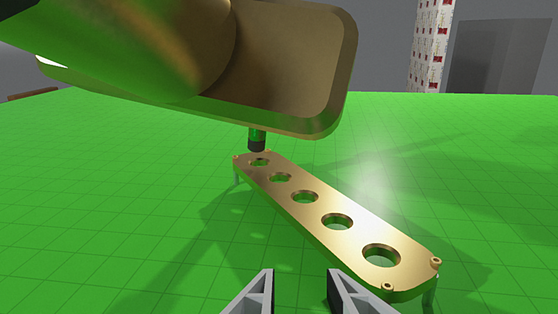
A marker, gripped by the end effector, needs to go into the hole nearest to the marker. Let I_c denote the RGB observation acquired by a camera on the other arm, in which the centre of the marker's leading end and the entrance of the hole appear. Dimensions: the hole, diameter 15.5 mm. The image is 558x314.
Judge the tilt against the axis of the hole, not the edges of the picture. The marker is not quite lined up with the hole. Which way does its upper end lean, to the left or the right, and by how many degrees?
To the right, 6°
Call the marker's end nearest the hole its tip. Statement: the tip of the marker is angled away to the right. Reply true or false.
false
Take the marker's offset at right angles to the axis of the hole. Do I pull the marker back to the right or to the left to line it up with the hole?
right
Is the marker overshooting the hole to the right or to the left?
left
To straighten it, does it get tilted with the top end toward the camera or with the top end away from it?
Top away
